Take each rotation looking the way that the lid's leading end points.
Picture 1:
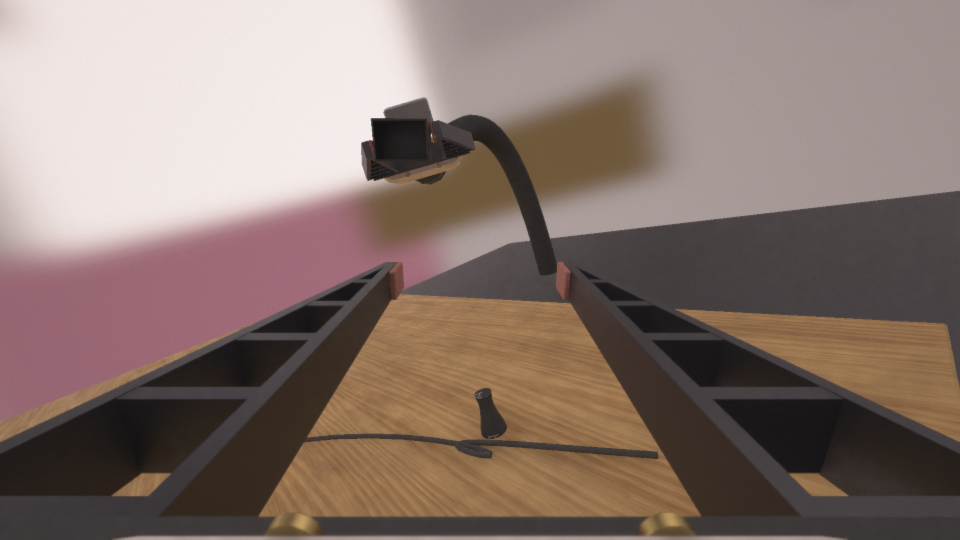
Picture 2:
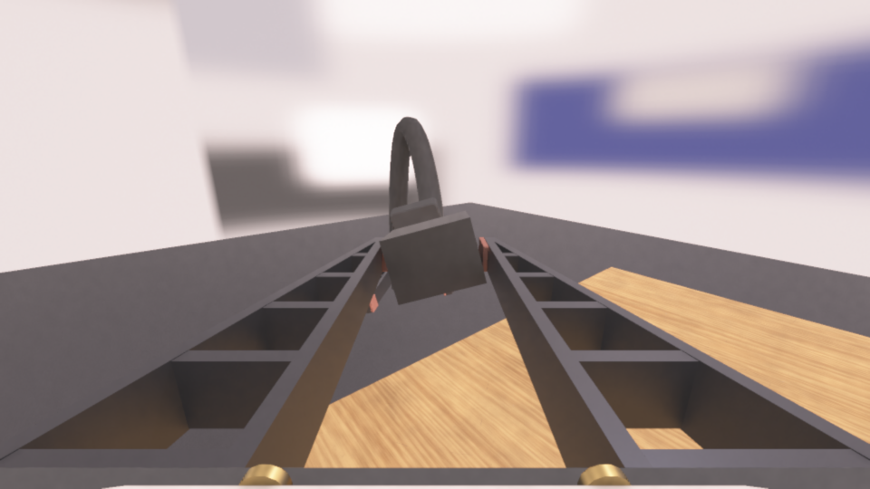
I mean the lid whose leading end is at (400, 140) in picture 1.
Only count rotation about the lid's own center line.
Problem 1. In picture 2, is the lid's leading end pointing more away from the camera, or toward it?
Away
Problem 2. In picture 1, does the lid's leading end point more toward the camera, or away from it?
Toward
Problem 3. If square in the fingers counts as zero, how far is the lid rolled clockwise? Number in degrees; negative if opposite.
-15.2
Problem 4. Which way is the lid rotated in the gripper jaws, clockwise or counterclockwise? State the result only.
Counterclockwise
